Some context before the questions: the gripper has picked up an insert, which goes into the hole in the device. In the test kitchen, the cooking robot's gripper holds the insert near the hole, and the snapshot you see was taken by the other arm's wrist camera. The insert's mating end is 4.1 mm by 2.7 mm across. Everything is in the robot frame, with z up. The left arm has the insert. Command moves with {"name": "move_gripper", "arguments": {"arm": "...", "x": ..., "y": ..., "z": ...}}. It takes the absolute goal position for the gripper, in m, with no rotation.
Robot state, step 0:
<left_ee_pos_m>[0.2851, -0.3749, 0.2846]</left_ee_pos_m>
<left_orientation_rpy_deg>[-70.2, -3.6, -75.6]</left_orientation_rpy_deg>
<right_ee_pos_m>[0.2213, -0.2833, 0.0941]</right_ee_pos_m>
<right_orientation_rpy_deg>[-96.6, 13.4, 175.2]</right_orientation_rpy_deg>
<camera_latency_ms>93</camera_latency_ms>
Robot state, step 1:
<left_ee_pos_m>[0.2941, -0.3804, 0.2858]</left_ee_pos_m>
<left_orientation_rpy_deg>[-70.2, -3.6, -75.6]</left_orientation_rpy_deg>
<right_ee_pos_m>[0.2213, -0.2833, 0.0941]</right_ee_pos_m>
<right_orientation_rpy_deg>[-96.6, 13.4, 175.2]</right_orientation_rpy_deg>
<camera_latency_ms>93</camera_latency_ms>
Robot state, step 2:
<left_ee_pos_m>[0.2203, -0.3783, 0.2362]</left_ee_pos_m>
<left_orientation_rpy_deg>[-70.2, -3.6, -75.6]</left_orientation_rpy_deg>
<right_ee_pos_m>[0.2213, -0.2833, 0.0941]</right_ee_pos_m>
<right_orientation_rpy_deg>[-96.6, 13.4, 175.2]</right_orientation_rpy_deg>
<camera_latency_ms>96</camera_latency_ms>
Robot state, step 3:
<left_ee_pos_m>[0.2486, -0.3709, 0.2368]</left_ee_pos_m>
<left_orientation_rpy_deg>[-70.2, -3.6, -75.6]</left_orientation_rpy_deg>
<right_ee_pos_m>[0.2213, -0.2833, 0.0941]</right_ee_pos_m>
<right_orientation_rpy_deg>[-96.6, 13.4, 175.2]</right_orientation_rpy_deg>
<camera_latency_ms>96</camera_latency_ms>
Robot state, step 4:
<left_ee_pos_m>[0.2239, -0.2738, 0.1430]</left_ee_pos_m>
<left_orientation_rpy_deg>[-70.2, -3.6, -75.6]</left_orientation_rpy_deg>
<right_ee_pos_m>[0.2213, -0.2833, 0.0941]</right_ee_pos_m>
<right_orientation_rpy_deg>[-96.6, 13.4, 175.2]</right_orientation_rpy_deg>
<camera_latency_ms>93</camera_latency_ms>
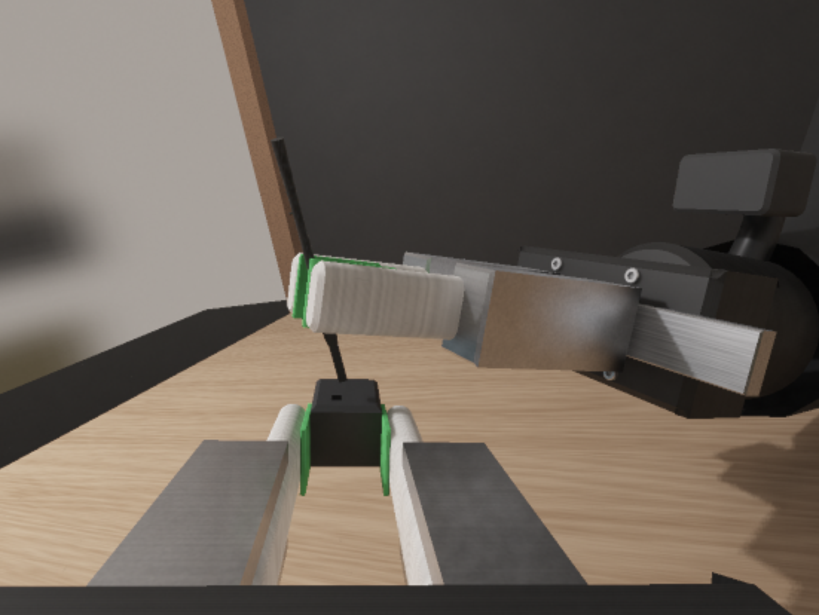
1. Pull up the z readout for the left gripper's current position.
0.1430 m
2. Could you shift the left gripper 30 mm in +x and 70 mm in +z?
{"name": "move_gripper", "arguments": {"arm": "left", "x": 0.2539, "y": -0.2738, "z": 0.2130}}
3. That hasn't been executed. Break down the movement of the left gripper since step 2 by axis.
[0.0036, 0.1045, -0.0932]
